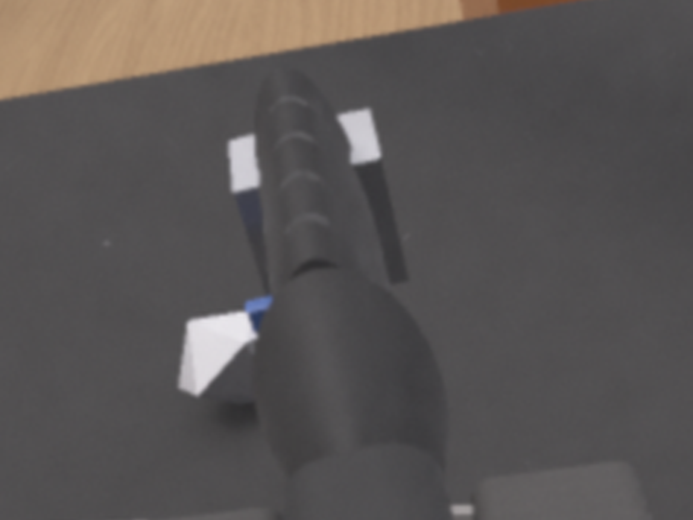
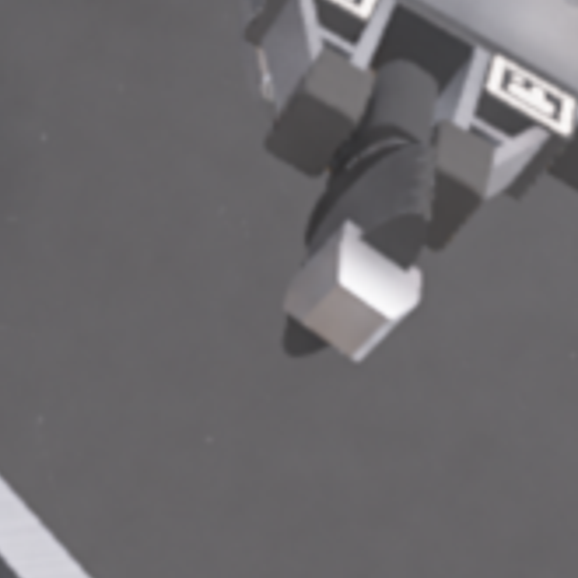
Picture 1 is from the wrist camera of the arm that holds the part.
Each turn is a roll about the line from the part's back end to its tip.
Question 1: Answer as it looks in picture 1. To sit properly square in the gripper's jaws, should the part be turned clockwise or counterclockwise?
Clockwise
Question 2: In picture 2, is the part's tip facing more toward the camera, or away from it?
Toward
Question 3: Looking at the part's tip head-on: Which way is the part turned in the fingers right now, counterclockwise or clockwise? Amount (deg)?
5.6° clockwise
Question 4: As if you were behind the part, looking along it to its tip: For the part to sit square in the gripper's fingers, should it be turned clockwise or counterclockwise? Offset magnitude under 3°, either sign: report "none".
Clockwise
